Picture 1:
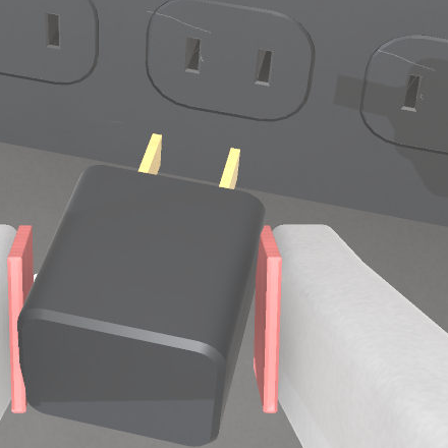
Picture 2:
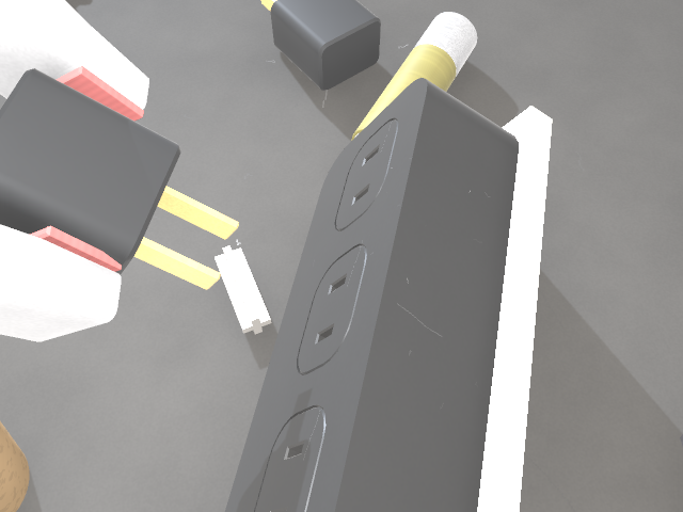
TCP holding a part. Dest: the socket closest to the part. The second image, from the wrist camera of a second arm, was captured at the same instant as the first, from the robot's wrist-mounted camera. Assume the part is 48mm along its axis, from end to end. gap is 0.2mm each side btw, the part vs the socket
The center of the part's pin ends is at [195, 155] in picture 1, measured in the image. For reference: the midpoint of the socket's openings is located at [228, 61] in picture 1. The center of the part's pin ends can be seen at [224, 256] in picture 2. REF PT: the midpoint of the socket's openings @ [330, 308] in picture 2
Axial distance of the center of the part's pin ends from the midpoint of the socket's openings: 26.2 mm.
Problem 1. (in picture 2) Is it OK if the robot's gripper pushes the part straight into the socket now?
Yes. It's lined up and straight, so guide it straight in.
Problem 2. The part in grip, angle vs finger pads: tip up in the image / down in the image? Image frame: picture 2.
Down
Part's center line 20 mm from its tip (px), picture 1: [166, 239]
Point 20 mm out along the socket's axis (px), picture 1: [204, 131]
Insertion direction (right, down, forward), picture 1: [0.25, -0.66, 0.71]
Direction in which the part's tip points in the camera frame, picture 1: [0.24, -0.65, 0.72]
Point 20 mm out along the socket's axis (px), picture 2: [250, 269]
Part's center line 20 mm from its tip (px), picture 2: [133, 212]
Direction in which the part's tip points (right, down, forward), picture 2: [0.84, 0.43, 0.34]
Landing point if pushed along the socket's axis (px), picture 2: [331, 308]
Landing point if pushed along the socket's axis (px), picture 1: [227, 61]
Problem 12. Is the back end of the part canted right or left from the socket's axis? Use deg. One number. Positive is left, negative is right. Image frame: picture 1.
0
